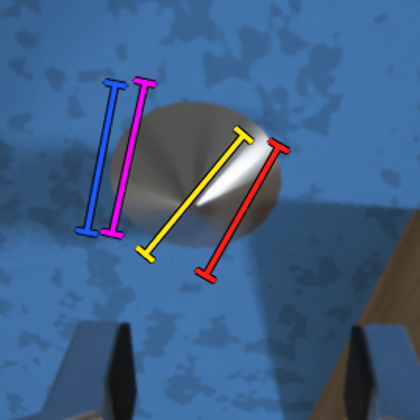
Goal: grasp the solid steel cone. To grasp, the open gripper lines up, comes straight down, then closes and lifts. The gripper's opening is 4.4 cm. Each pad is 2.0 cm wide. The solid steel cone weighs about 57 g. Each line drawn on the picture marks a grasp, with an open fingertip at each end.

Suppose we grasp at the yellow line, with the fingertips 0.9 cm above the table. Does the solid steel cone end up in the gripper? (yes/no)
no
